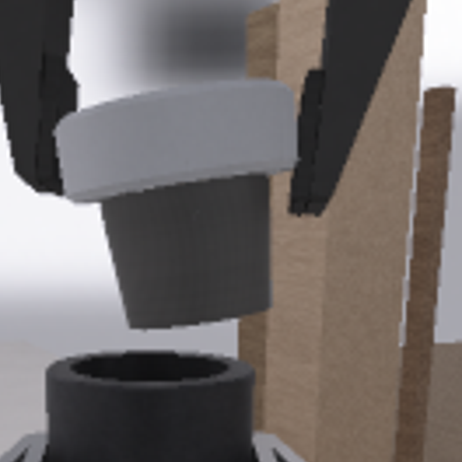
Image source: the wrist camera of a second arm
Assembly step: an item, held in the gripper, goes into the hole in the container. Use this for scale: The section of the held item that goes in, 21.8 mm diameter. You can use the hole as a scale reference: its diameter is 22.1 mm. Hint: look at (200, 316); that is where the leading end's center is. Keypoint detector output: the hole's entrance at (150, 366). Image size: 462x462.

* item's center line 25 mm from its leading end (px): (173, 120)
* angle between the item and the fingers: 15.9 deg
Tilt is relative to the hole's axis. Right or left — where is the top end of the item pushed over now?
It is pushed over to the left.
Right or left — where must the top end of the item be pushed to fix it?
It must be pushed to the right.
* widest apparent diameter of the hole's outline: 160 px
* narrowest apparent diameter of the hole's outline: 28 px
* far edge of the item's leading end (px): (198, 309)
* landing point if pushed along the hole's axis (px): (199, 368)
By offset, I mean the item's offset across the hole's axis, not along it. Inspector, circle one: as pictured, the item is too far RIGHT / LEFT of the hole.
Right
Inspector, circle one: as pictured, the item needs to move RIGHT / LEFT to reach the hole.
Left
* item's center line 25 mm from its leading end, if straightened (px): (203, 117)
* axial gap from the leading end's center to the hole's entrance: 7.1 mm
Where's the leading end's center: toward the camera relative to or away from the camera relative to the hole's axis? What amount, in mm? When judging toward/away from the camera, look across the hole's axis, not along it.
Unclear from this view: probably between 4.0 mm toward and 8.0 mm away. I'd look again from closer, or from another side.
